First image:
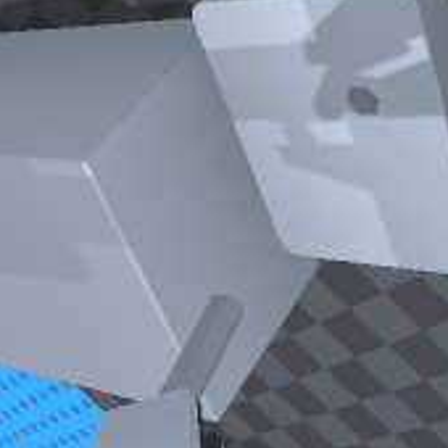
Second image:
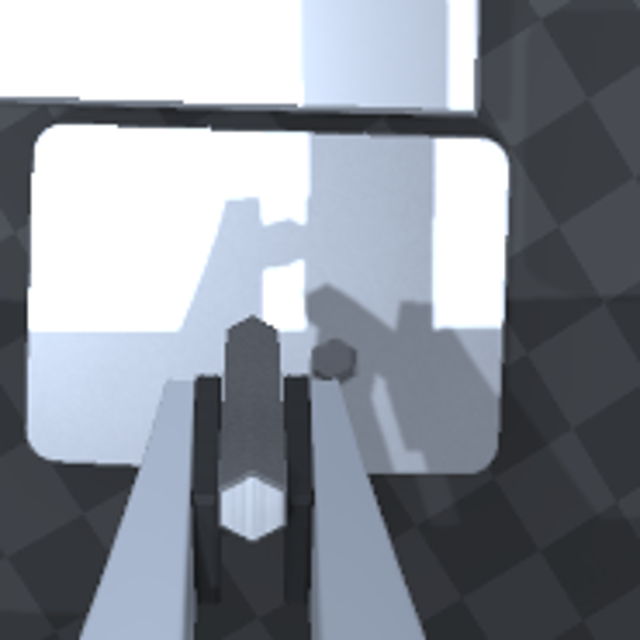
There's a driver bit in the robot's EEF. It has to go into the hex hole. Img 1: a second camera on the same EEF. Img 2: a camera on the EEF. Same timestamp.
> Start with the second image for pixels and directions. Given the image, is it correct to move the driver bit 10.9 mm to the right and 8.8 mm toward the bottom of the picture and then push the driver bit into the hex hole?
Not yet. Tilt the driver bit's rear end 8° toward the top of the picture, pivoting on its tip. Then make that move, and push it straight in.
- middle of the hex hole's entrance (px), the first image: [361, 102]
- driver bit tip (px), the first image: [227, 304]
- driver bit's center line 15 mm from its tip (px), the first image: [191, 375]
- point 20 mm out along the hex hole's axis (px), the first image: [312, 171]
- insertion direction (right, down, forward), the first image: [0.53, -0.61, 0.59]
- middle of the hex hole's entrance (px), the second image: [334, 363]
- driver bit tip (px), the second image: [252, 342]
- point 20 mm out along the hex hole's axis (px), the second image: [344, 389]
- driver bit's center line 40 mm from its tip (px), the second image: [252, 486]
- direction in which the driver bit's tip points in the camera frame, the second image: [0.00, -0.08, 1.00]
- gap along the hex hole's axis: 41.7 mm
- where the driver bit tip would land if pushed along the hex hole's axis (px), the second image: [250, 296]
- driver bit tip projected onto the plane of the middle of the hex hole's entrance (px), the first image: [336, 151]
